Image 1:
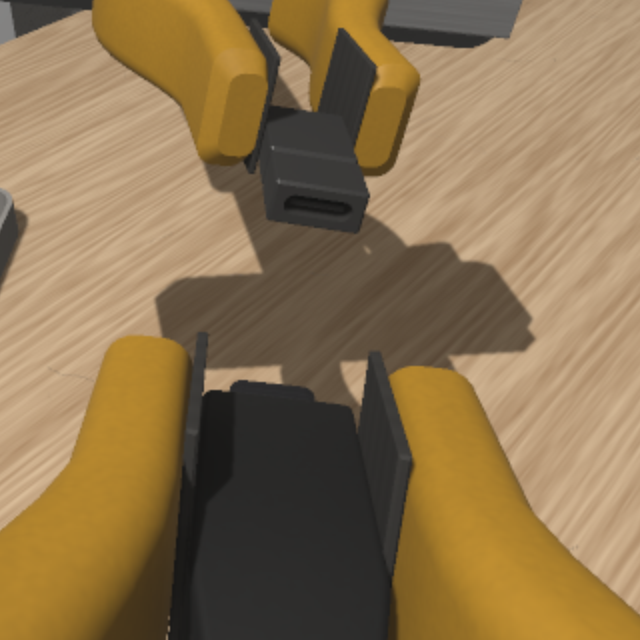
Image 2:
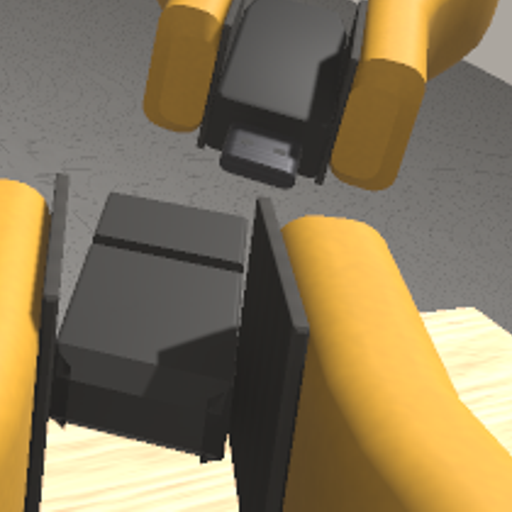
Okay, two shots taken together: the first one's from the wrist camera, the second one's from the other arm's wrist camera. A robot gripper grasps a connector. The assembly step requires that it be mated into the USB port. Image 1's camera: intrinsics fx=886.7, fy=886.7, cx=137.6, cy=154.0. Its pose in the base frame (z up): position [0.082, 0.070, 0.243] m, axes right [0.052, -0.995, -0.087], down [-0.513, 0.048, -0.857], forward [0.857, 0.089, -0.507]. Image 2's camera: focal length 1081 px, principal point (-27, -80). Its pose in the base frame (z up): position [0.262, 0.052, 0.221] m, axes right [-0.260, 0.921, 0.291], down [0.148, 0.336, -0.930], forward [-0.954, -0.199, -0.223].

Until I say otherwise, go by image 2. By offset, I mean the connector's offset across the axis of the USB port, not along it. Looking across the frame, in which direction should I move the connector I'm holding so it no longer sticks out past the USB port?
To the left.
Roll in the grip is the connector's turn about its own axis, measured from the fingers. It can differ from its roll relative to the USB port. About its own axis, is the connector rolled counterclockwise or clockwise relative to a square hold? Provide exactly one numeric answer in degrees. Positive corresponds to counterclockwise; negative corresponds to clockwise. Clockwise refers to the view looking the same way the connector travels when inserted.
0
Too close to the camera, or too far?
Too far.
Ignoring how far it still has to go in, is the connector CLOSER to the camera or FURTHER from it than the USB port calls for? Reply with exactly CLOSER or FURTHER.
FURTHER
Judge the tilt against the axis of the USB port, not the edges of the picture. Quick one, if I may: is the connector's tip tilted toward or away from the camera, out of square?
Away
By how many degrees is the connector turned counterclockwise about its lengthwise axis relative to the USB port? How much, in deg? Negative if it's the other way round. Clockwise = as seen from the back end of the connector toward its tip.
6
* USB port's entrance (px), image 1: (318, 208)
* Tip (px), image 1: (271, 393)
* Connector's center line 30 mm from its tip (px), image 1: (283, 627)
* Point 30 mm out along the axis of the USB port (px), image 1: (357, 373)
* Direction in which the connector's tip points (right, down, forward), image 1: [0.12, -0.26, 0.96]
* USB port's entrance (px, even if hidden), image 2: (174, 233)
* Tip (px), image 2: (256, 173)
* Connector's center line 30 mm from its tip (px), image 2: (290, 41)
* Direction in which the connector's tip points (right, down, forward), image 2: [-0.37, 0.39, -0.84]
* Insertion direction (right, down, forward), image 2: [-0.28, 0.21, -0.94]
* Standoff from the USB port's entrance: 27.7 mm
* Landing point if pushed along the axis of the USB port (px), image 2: (245, 311)
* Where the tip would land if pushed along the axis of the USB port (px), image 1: (254, 240)
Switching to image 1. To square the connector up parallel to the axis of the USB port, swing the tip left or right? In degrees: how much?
Left, 1°
